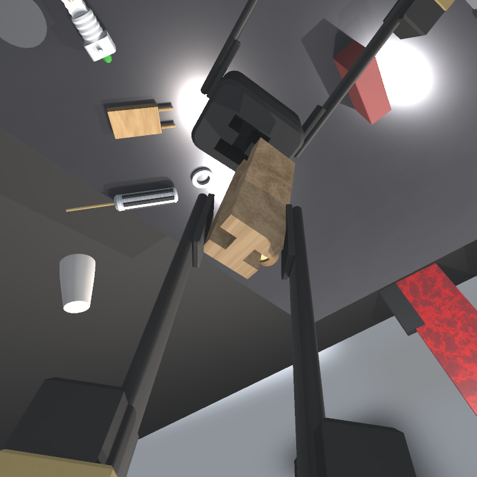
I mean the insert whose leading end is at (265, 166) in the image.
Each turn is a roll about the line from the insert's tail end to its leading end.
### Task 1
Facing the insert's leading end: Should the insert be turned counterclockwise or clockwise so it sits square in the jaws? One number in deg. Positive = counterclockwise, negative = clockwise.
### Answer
-28.4

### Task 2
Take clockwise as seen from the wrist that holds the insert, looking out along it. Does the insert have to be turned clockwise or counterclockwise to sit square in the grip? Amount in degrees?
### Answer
Counterclockwise, 28.4°

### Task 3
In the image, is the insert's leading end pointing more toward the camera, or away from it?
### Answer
Away

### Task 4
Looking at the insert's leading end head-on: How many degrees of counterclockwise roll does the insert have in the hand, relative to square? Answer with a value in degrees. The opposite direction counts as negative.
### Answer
+28.4
